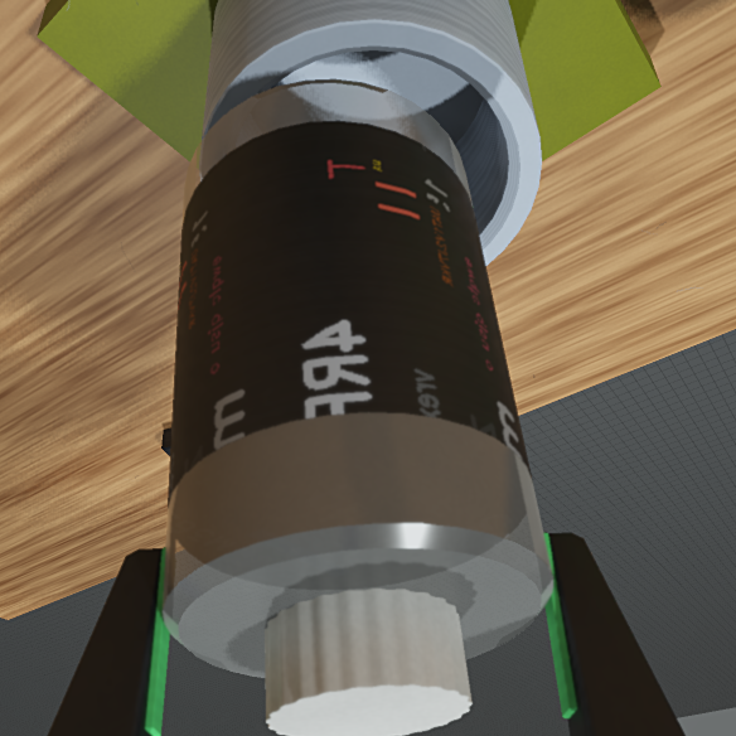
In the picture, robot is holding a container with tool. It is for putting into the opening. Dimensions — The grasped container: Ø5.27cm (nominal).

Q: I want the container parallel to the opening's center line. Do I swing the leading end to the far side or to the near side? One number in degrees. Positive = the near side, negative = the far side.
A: 0
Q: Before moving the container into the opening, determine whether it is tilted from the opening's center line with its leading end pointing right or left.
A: left
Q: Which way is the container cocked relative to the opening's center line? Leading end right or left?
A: left
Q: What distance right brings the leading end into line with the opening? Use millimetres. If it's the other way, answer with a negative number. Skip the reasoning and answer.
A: 8.7
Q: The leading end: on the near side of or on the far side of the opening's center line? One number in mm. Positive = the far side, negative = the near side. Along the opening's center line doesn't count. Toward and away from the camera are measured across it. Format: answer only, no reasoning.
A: -4.8
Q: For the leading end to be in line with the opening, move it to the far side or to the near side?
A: far side
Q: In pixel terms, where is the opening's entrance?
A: (371, 190)
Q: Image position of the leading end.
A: (327, 203)
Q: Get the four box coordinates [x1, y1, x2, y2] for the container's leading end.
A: [196, 83, 454, 295]
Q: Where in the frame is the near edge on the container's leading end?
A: (318, 83)
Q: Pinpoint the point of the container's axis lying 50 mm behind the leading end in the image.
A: (345, 420)
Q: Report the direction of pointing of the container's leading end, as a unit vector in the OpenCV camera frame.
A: [-0.09, -0.86, 0.50]
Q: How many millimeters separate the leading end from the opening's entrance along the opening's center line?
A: 9.2 mm
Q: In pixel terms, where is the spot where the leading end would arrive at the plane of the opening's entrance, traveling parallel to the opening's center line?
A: (326, 171)
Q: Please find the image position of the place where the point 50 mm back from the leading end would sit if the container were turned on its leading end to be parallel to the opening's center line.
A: (331, 421)
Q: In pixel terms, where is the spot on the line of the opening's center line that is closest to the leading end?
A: (373, 222)
